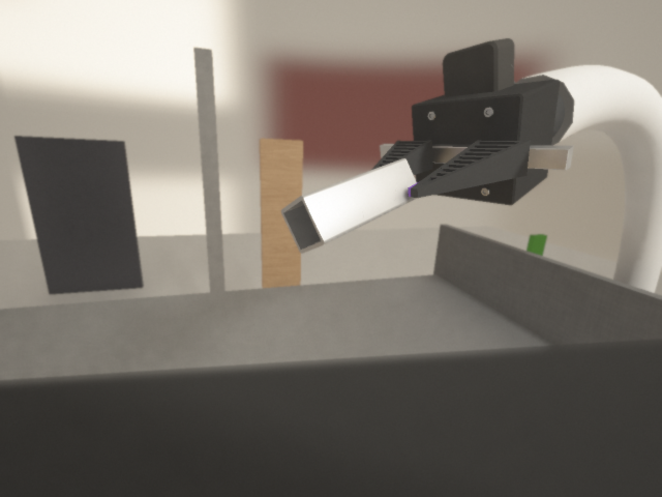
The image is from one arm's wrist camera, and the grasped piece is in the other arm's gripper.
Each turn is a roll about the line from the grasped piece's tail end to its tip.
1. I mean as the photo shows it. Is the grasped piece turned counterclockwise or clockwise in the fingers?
Counterclockwise
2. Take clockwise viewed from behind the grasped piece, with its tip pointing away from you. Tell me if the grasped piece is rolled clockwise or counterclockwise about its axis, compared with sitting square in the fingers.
Clockwise
